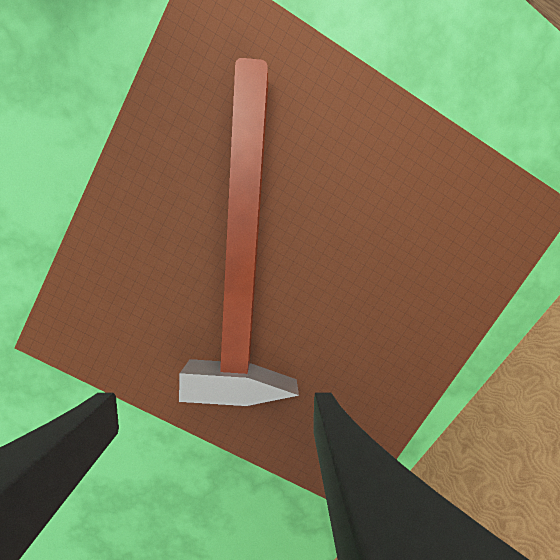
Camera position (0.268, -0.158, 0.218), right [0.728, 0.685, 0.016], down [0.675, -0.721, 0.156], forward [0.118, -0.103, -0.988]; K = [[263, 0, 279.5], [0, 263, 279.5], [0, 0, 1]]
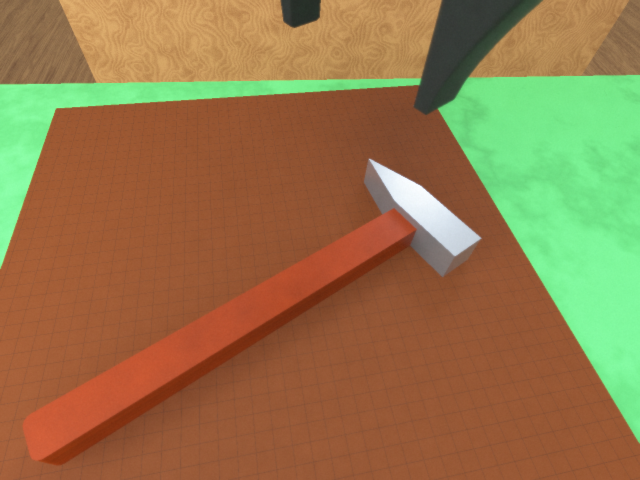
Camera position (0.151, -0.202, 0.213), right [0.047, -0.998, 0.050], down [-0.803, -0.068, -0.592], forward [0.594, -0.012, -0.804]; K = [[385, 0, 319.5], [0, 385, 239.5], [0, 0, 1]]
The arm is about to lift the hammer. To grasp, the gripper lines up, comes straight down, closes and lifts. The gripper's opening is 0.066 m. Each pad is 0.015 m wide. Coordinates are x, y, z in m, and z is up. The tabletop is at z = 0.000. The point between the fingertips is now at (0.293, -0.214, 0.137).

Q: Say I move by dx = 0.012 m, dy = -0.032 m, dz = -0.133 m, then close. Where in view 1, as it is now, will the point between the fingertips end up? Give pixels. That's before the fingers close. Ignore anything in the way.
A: (237, 344)

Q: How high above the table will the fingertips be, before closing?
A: 0.004 m

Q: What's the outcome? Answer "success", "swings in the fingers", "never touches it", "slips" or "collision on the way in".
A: success
